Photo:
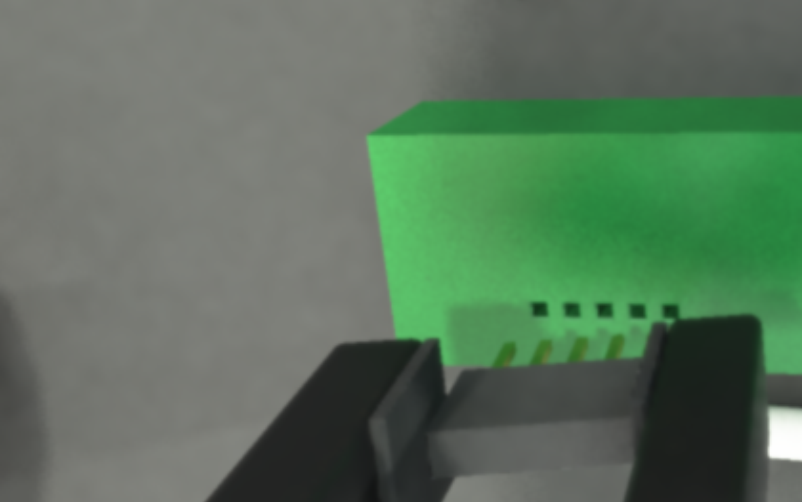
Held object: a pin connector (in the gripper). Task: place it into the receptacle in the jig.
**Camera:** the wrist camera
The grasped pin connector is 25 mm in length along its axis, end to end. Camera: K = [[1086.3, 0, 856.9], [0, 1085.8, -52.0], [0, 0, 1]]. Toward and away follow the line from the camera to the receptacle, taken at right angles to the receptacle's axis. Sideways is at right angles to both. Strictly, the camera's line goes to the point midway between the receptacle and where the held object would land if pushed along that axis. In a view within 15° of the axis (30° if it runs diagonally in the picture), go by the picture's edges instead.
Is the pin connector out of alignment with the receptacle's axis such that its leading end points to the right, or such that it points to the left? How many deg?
7° left
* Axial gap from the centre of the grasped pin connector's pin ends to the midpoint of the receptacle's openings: 7.0 mm
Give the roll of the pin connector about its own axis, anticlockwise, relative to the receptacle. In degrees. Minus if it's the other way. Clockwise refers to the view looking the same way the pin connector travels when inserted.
0
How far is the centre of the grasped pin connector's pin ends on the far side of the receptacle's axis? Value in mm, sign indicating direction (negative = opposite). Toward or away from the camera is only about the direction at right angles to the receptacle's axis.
1.0
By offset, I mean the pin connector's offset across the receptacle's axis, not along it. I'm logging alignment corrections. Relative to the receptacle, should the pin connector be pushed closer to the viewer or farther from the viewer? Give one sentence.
It should be pushed closer to the viewer.
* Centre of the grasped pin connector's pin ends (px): [582, 341]
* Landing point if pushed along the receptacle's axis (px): [600, 316]
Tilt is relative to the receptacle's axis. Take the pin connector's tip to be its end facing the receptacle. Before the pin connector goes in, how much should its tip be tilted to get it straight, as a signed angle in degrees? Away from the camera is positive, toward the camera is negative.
-7°
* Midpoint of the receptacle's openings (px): [604, 311]
